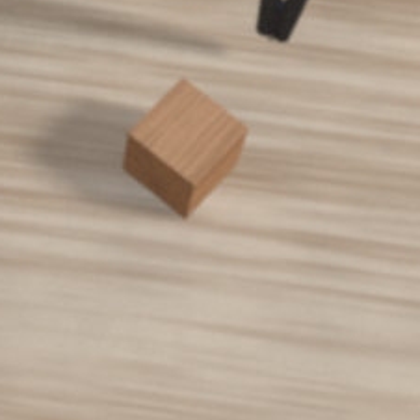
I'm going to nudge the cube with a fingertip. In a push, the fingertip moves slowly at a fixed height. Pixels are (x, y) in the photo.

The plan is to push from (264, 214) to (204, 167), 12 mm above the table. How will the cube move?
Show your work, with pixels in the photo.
In the photo, it goes mostly left.
The center of mass is at (184, 149).
The push's line passes through the center of mass.
Pushing left, through the center of mass, slides it with almost no turn.
Answer: It slides along with almost no turn.
